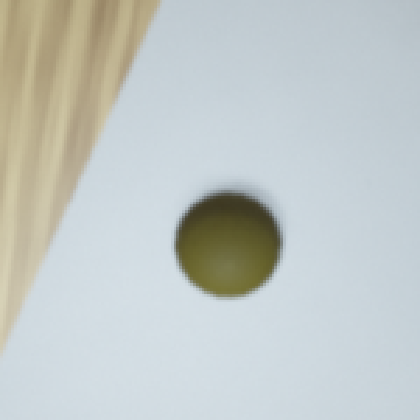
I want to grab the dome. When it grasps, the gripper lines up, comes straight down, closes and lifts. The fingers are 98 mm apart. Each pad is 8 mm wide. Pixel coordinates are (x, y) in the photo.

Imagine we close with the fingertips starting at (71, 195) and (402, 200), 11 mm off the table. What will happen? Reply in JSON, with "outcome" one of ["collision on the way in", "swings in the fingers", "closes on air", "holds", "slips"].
{"outcome": "closes on air"}
